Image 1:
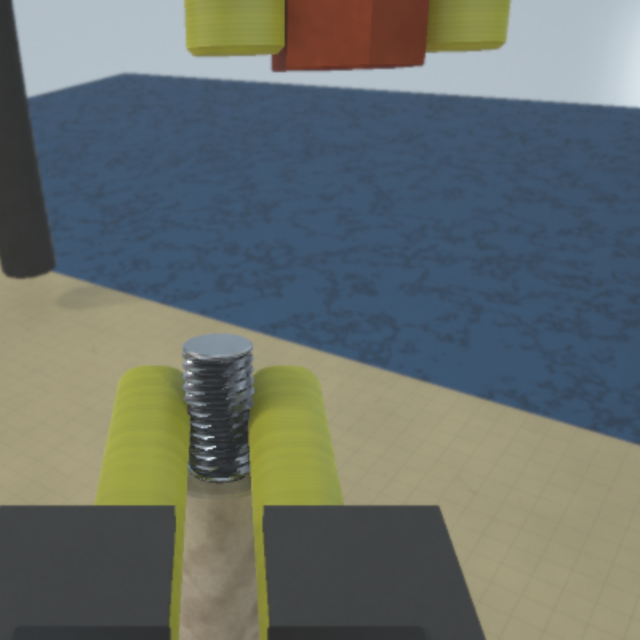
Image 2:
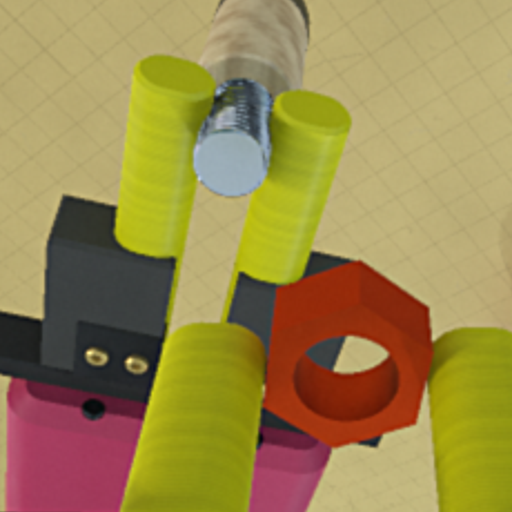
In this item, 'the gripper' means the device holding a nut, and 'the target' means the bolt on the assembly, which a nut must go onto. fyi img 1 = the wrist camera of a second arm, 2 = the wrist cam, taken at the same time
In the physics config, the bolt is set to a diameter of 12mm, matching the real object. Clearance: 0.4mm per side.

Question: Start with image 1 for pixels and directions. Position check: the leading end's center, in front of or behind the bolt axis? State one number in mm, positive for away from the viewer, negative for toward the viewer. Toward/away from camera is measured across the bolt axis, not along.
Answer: 2.0
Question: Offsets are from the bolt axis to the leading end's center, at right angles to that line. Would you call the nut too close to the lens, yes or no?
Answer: No
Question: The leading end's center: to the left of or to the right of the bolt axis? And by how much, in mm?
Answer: right, 19.3 mm
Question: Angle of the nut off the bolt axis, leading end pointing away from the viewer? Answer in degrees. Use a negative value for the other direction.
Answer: 0
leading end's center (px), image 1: (344, 69)
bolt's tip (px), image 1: (217, 343)
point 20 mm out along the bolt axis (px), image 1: (213, 218)
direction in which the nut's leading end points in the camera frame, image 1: [0.03, 0.93, 0.38]
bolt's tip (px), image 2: (229, 164)
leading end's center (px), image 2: (347, 332)
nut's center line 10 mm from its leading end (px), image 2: (346, 379)
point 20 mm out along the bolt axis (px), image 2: (215, 225)
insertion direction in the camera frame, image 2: [0.01, -0.61, 0.79]
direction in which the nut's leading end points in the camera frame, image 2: [0.01, -0.62, 0.79]
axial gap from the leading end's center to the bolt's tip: 40.4 mm
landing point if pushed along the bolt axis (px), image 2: (349, 191)
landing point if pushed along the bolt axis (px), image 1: (336, 339)
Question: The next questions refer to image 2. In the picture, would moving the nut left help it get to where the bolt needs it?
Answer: Yes
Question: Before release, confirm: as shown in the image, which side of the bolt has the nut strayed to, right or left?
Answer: Right
